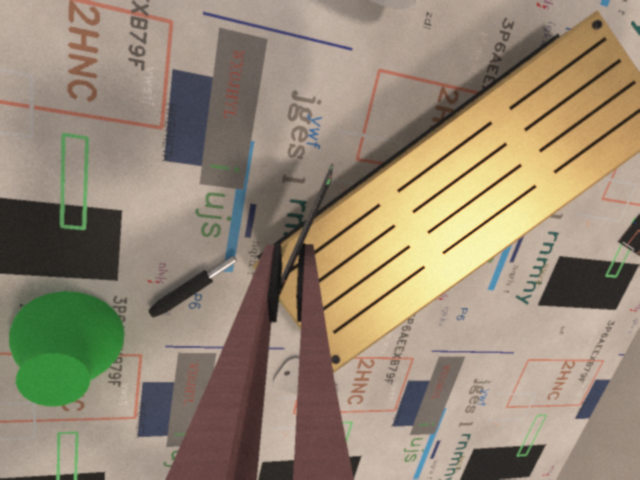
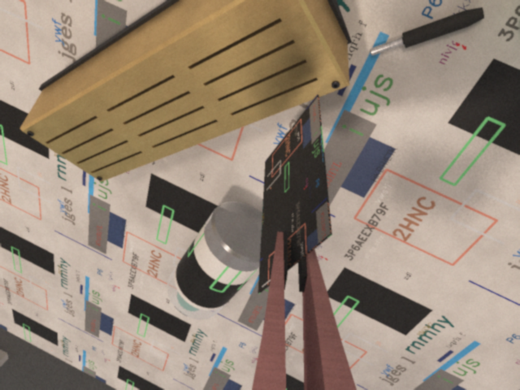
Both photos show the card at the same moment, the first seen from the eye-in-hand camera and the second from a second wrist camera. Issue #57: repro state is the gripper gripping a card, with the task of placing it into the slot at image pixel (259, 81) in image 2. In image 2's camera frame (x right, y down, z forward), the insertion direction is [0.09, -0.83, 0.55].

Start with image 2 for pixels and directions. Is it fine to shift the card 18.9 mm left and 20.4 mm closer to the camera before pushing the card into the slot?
No. Tilt the card's back end 2 degrees left and 8 degrees farther from the camera, pivoting on its tip. Turn it 29 degrees clockwise, as seen from its back end. Then make that move, and push it straight in.
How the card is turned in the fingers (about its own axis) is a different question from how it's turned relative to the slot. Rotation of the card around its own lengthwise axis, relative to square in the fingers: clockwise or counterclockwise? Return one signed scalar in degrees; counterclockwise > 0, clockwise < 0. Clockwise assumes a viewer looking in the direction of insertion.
-25
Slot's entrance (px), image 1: (348, 259)
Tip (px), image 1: (308, 218)
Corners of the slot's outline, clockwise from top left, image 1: (302, 290), (393, 224), (395, 227), (305, 293)
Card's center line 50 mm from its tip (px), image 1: (299, 242)
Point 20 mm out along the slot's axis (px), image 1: (351, 264)
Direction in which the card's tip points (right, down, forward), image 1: [0.03, -0.21, 0.98]
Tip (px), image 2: (289, 130)
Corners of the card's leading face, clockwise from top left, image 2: (315, 96), (317, 96), (267, 160), (266, 159)
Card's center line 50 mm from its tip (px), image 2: (290, 199)
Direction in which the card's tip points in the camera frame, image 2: [0.05, -0.75, 0.66]
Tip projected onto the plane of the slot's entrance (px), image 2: (290, 113)
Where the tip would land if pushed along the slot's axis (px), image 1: (308, 217)
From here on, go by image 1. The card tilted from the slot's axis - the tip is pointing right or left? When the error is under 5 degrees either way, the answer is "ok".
ok
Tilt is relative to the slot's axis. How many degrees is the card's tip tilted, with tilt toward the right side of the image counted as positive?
2°
